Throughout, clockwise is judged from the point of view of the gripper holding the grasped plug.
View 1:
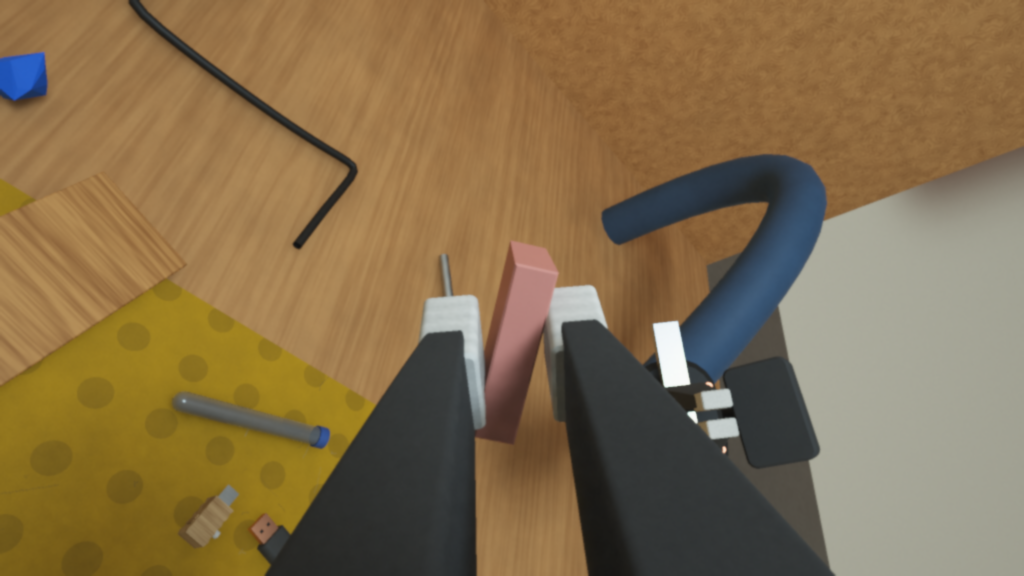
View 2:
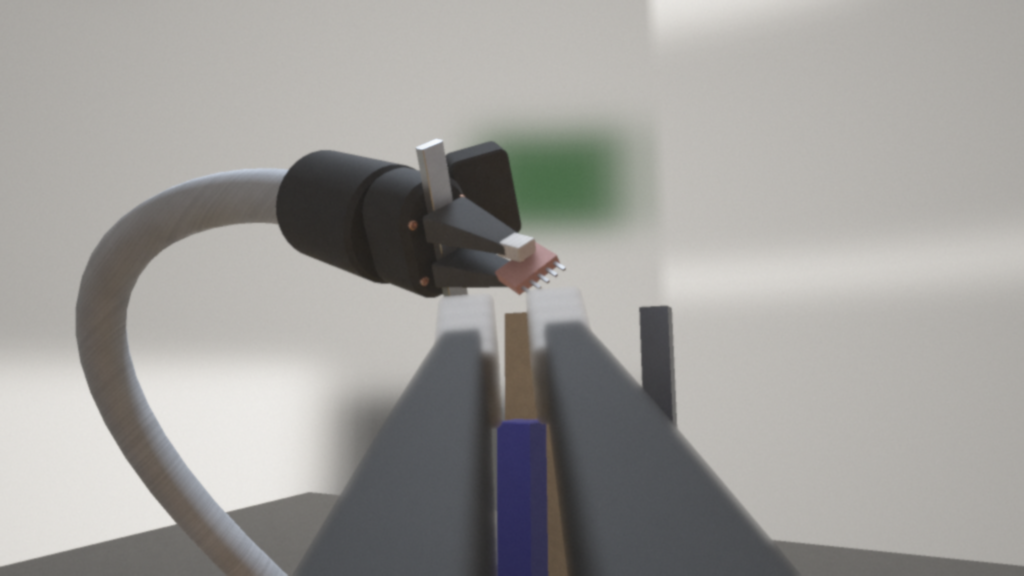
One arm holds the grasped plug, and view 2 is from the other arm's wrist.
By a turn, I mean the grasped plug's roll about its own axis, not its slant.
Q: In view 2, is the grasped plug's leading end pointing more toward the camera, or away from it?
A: Toward
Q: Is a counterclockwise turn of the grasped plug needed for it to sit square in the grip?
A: Yes
